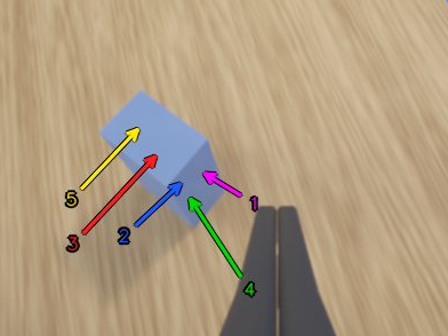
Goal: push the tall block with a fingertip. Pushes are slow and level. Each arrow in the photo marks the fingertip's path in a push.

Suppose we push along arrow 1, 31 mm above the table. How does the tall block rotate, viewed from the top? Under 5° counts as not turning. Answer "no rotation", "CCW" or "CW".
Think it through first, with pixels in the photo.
The push goes from [240, 195] to [205, 173].
In the photo, it goes mostly left.
The center of mass is at [170, 165]. Projected to the push's height, it's at [174, 172].
The push's line passes above the center of mass.
Pushing left, above the center of mass, turns it counterclockwise.
Answer: CCW
